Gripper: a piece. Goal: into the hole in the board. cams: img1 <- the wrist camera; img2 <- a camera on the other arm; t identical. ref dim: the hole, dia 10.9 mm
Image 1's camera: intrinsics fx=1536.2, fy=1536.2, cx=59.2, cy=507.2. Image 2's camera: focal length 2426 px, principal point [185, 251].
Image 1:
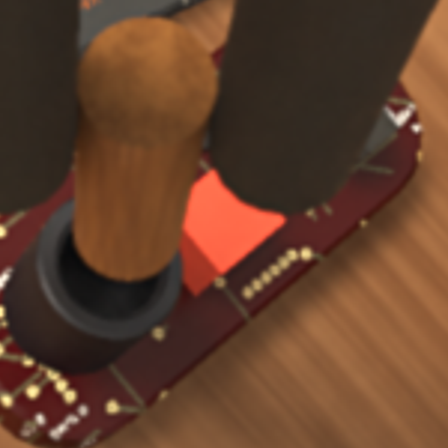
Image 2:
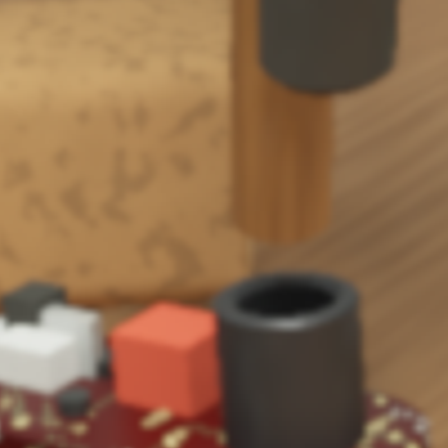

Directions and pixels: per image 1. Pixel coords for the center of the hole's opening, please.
[112, 262]
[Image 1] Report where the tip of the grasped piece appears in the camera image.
[127, 227]
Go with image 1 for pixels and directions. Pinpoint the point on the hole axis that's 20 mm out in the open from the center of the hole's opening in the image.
[177, 195]
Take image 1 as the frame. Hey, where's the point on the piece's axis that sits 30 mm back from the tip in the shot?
[144, 99]
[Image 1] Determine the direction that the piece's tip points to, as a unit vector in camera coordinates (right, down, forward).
[0.00, 0.15, 0.99]
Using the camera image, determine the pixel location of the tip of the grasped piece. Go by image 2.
[280, 215]
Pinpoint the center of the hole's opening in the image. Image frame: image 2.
[285, 296]
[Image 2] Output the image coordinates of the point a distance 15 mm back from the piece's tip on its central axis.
[282, 93]
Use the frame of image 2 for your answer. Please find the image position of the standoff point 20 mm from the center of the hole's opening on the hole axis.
[274, 118]
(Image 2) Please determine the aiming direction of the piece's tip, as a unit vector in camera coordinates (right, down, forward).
[0.01, 0.82, 0.57]
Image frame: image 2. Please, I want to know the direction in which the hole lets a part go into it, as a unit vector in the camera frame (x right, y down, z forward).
[0.08, 0.94, 0.35]
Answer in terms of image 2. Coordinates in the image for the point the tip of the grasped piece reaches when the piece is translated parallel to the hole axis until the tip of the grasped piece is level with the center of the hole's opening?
[286, 301]
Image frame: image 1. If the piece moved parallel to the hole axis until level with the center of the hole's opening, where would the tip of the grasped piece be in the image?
[99, 258]
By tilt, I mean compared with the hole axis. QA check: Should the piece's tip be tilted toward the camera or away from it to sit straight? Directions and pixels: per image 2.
The tip should be tilted 15° toward the camera.
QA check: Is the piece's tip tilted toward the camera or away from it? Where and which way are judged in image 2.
The tip is tilted 15° away from the camera.
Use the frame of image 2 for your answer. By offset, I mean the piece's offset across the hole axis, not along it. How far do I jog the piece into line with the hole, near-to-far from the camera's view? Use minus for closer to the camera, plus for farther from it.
+1 mm
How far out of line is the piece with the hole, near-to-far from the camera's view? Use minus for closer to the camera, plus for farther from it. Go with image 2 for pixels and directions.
-1 mm
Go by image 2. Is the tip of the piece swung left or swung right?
It's swung left.
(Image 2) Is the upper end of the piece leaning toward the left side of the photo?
No
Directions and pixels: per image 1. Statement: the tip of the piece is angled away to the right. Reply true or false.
true
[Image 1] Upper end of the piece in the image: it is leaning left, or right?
left
